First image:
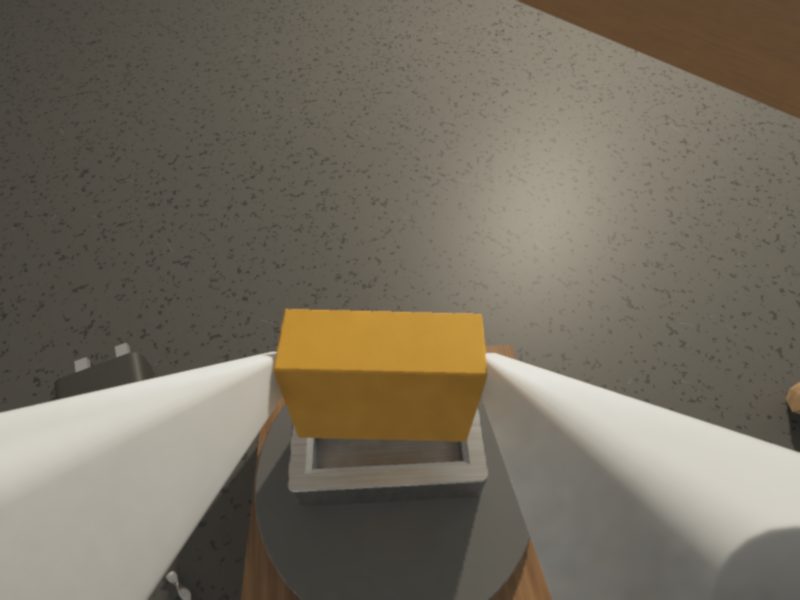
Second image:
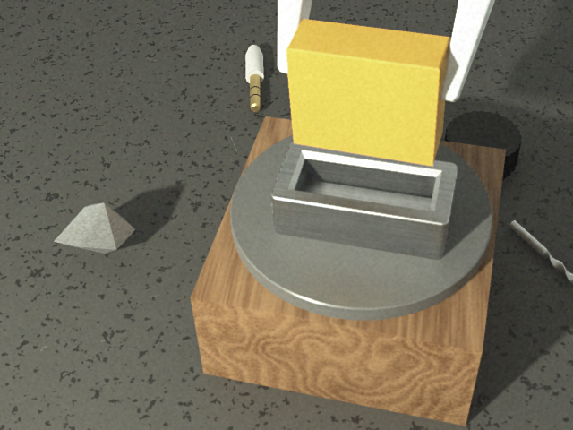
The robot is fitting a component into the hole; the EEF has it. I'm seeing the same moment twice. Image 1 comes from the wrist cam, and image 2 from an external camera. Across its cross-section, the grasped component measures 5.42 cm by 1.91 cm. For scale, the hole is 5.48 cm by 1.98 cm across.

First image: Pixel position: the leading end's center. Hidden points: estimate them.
(383, 412)
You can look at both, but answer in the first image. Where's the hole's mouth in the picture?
(386, 436)
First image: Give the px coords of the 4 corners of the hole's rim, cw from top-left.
(313, 415), (457, 407), (464, 459), (311, 467)
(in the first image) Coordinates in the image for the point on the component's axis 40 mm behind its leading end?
(382, 350)
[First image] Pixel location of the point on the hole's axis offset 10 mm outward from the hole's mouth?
(385, 426)
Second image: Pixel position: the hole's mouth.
(365, 179)
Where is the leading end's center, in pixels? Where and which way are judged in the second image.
(367, 138)
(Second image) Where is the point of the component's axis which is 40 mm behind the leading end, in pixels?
(367, 54)
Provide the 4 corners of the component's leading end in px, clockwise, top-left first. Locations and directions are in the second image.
(308, 113), (441, 134), (431, 165), (295, 143)
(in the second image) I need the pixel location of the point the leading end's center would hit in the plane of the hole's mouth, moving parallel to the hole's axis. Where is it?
(365, 180)
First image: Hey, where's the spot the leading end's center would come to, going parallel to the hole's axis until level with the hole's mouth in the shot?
(386, 436)
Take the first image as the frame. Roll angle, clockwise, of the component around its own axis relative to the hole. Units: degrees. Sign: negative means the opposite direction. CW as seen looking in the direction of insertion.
+4
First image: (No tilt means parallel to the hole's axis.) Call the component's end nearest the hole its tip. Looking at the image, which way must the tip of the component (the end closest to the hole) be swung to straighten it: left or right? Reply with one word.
right
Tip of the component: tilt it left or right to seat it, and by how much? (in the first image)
Right by 2°
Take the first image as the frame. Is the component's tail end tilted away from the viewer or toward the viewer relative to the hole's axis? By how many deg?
away, 1°
